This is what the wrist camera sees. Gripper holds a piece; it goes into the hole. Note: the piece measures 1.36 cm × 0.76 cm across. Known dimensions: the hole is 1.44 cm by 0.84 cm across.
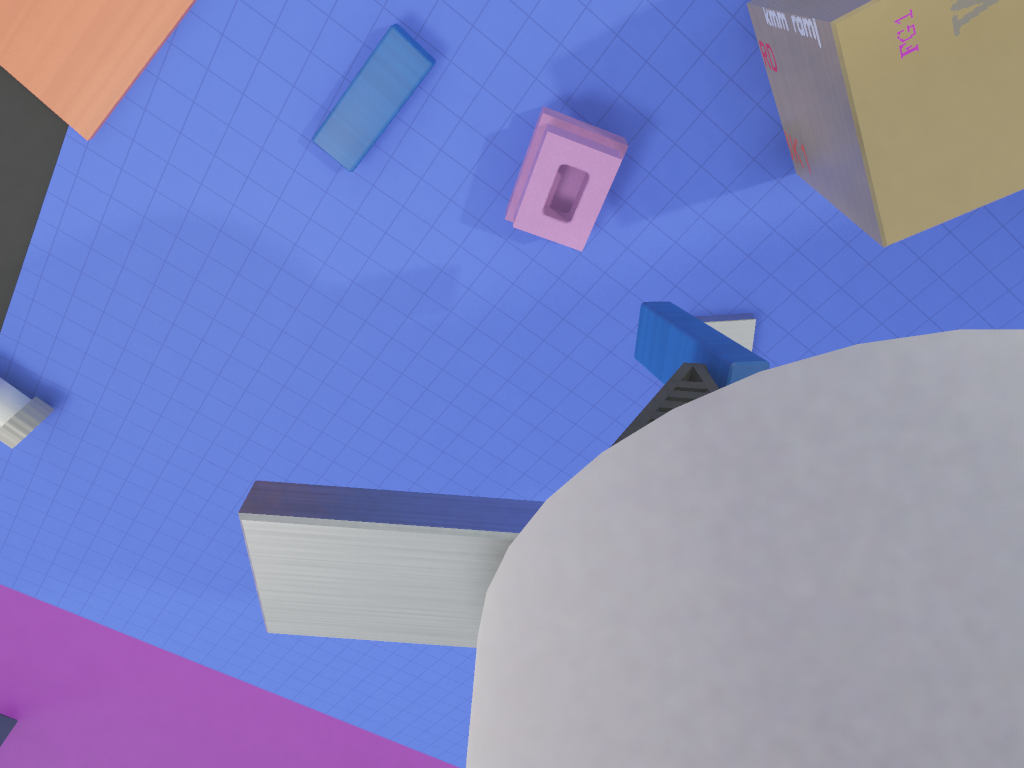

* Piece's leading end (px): (652, 330)
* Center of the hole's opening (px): (565, 194)
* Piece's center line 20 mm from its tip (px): (695, 362)
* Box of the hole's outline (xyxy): [541, 163, 591, 224]
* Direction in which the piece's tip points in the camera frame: [-0.22, -0.39, 0.89]
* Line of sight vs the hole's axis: 17.4°
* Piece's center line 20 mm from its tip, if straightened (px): (666, 379)
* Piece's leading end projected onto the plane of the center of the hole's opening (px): (629, 255)
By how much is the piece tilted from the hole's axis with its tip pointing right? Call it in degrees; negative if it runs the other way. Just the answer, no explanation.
-17.3
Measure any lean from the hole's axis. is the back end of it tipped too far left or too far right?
right
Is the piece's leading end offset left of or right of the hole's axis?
Right
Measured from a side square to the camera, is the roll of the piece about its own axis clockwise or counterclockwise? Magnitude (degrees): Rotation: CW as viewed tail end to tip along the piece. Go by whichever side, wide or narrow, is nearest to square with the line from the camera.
Counterclockwise, 34.2°
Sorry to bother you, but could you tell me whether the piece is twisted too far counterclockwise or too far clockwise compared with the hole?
Counterclockwise
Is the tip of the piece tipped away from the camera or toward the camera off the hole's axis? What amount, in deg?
Away, 5.8°
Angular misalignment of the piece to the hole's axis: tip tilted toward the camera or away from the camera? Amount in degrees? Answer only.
Away, 5.8°
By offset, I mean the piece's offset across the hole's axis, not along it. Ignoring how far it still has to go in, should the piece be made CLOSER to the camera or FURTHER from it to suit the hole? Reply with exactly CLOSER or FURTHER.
CLOSER
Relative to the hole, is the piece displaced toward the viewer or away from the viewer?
Away from the viewer
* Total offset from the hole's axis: 25 mm
